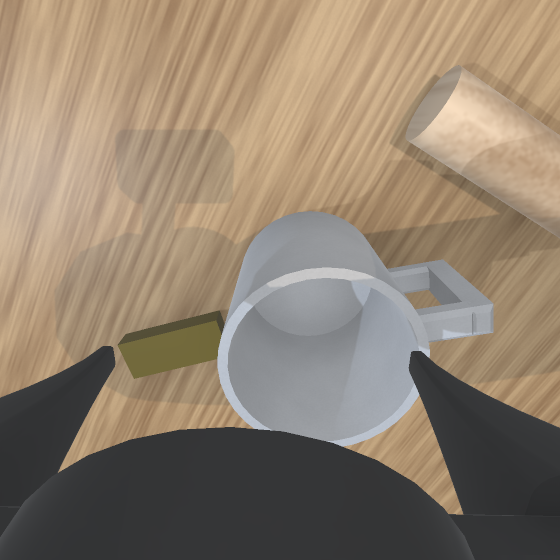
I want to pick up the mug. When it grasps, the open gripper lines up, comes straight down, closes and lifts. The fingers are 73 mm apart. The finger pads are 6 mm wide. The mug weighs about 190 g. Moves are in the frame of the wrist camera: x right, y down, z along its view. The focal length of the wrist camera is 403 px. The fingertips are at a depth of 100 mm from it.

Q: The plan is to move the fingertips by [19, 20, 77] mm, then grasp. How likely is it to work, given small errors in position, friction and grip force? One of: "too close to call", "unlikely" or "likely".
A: too close to call

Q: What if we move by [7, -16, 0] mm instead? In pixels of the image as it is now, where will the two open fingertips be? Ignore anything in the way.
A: [143, 289] and [439, 294]

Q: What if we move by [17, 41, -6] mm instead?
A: [176, 534] and [489, 540]

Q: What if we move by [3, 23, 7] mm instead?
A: [137, 438] and [412, 442]

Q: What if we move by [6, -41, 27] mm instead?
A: [169, 210] and [401, 213]

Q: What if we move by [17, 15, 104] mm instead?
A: [232, 346] and [377, 349]
